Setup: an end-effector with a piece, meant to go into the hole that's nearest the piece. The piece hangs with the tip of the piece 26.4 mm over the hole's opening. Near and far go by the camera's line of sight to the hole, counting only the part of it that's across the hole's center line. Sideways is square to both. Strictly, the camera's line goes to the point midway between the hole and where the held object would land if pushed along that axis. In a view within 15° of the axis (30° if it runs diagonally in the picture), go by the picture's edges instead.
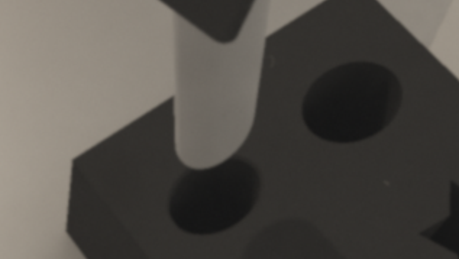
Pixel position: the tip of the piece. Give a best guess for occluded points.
x=215, y=127

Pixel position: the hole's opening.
x=215, y=194

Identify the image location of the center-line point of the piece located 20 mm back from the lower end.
x=217, y=85

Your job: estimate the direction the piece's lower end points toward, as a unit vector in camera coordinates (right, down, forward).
[0.11, 0.46, 0.88]

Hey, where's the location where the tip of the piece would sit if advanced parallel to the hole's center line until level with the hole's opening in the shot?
x=196, y=183

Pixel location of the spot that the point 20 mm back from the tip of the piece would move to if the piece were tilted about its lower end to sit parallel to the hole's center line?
x=231, y=75

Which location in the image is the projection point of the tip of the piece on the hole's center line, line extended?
x=236, y=138

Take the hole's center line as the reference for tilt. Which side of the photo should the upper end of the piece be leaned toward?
The right.

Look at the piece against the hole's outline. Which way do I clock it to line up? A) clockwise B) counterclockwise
A

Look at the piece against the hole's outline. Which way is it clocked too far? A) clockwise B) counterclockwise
B

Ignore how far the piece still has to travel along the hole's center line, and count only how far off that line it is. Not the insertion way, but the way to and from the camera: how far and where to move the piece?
1 mm closer to the camera

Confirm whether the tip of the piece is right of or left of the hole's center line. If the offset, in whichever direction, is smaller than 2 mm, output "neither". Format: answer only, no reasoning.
left

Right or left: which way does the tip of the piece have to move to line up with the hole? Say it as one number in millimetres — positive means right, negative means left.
5

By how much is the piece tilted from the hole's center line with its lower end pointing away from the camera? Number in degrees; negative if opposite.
8.0
